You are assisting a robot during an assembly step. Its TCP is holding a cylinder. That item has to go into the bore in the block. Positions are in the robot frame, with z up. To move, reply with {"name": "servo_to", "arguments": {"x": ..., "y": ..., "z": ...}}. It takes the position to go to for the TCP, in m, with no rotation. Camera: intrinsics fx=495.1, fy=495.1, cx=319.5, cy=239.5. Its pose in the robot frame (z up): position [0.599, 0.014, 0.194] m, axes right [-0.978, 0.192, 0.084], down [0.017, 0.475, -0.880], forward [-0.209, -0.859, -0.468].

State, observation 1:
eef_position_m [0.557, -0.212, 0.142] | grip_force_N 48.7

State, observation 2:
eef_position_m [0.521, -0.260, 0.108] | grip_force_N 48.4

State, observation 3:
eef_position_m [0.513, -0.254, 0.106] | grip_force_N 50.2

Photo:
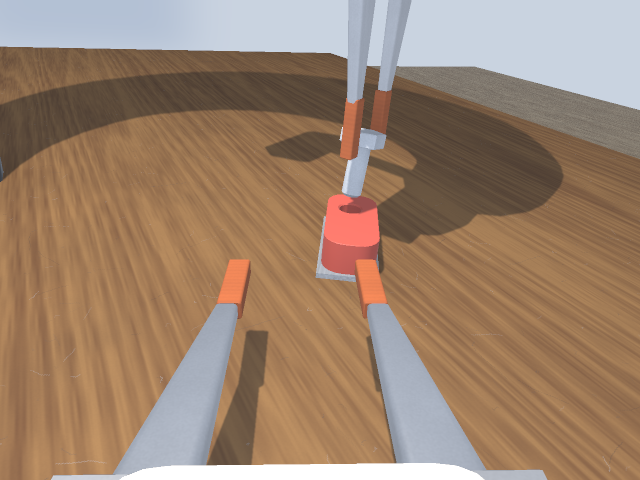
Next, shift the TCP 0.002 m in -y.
{"name": "servo_to", "arguments": {"x": 0.513, "y": -0.256, "z": 0.106}}
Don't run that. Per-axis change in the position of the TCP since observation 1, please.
[-0.044, -0.042, -0.036]
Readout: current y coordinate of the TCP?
-0.254 m
